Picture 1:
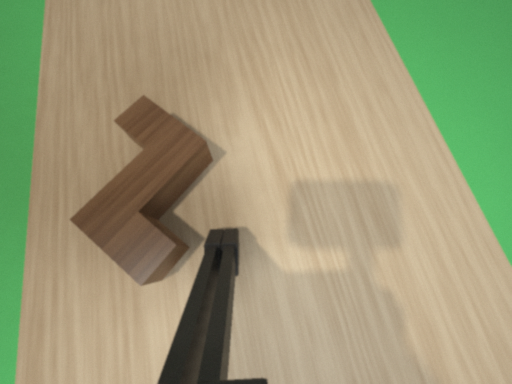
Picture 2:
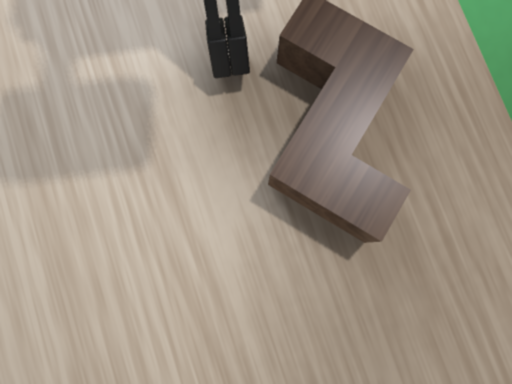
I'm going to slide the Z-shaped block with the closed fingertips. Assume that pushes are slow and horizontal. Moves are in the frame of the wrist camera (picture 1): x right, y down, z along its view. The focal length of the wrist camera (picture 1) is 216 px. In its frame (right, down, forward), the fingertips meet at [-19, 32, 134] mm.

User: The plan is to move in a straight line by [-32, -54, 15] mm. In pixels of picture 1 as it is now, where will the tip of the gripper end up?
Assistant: [182, 160]

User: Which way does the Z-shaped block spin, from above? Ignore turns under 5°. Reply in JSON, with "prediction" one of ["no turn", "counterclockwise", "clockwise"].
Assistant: {"prediction": "counterclockwise"}

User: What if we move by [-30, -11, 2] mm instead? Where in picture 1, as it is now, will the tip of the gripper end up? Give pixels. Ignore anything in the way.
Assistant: [178, 225]
